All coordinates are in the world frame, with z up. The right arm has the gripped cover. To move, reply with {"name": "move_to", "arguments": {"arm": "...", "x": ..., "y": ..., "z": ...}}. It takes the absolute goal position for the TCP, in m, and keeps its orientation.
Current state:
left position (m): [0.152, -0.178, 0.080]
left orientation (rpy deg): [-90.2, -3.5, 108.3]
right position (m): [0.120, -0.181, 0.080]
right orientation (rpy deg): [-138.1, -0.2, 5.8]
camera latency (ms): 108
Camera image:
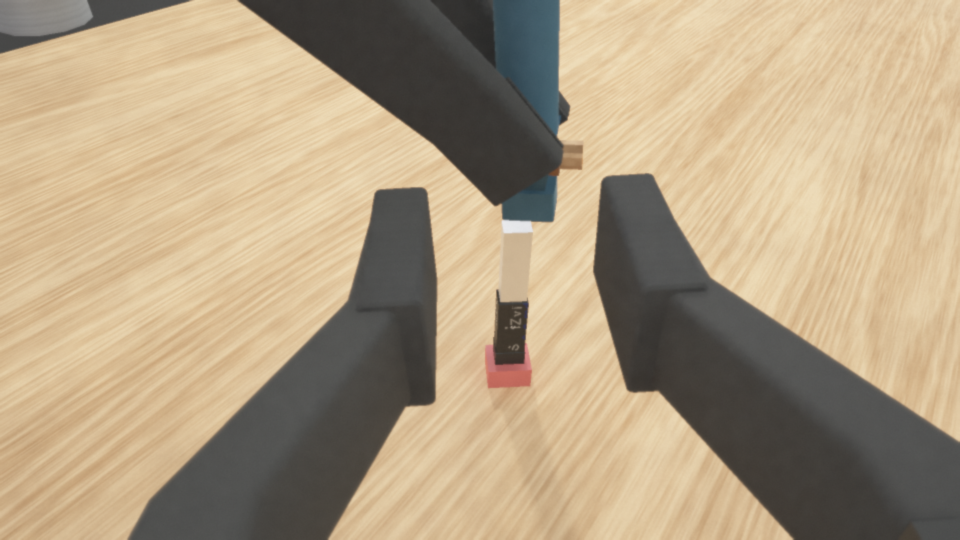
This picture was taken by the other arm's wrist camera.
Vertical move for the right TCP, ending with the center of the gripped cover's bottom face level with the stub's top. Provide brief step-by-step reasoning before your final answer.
Now at [0.120, -0.181, 0.080]
Move by [0.000, 0.000, -0.007]
x: 0.120 + 0.000 = 0.120
y: -0.181 + 0.000 = -0.181
z: 0.080 - 0.007 = 0.073
So: {"name": "move_to", "arguments": {"arm": "right", "x": 0.120, "y": -0.181, "z": 0.073}}
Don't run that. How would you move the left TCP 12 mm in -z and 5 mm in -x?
{"name": "move_to", "arguments": {"arm": "left", "x": 0.147, "y": -0.178, "z": 0.068}}
